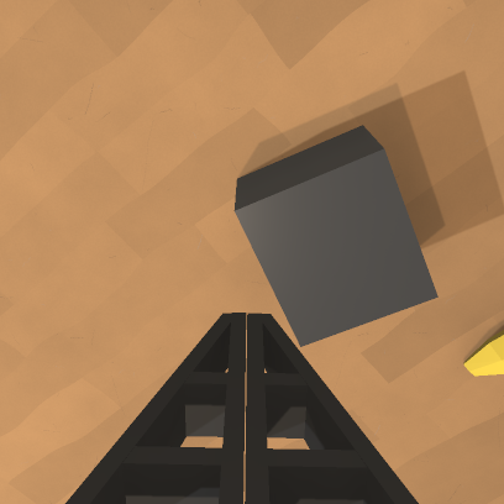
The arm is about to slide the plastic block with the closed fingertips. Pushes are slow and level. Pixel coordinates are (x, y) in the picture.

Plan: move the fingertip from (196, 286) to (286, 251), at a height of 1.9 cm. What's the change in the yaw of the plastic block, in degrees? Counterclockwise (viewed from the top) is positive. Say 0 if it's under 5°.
0
